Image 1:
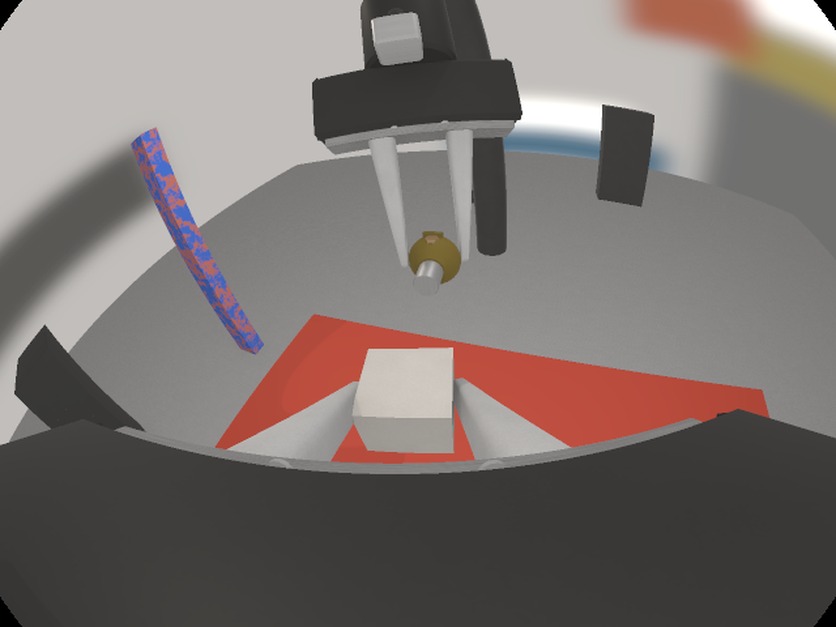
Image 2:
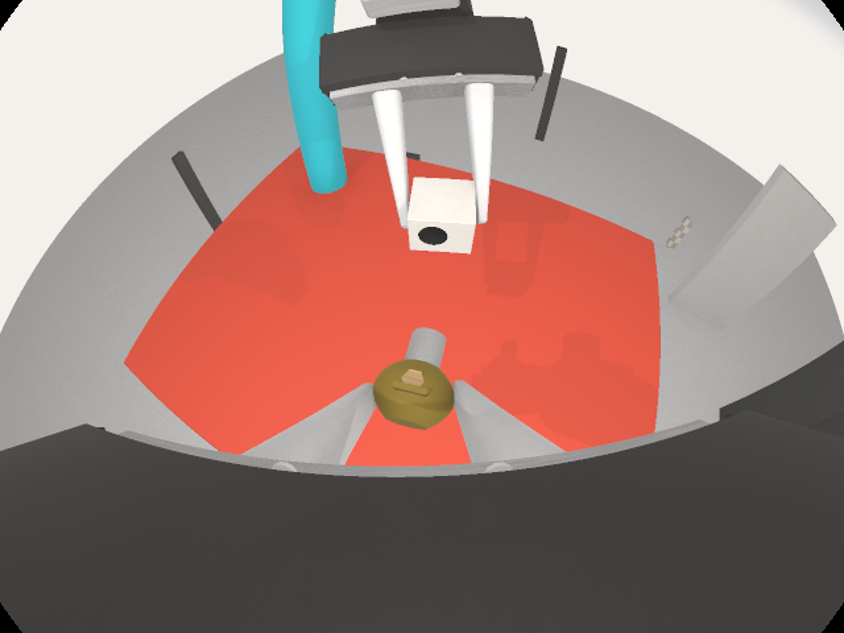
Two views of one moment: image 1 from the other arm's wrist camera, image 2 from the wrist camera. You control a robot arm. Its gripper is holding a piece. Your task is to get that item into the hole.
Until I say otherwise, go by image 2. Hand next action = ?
Swing the piece's back end 9° to the right and 4° further from the camera, pivoting on its leading end. Shift the piece 2.8 mm to the left and 4.3 mm further from the camera. Then guide it straight in.

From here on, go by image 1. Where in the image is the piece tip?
(425, 286)

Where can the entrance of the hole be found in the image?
(423, 368)

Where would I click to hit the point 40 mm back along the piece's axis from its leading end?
(437, 252)

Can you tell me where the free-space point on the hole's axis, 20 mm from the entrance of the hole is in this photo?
(426, 339)

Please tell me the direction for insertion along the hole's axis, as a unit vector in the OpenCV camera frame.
[-0.09, 0.62, -0.78]

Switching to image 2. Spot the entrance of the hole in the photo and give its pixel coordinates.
(432, 236)

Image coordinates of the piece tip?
(429, 335)

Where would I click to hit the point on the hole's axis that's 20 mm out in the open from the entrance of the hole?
(430, 264)

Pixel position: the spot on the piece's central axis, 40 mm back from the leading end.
(407, 416)

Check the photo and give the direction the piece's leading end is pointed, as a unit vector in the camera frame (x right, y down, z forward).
[0.25, -0.85, 0.46]

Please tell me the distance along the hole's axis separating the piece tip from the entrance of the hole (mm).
63.4 mm

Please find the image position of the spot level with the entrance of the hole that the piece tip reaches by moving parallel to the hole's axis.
(438, 231)

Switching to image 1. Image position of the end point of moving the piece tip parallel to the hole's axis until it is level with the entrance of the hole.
(415, 362)

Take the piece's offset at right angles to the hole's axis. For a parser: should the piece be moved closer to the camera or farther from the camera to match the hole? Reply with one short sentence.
It should be moved farther from the camera.

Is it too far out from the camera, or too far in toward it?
Too far in toward the camera, 3.5 mm.

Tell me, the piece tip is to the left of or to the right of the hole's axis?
Left

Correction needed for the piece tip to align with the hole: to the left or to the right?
Right
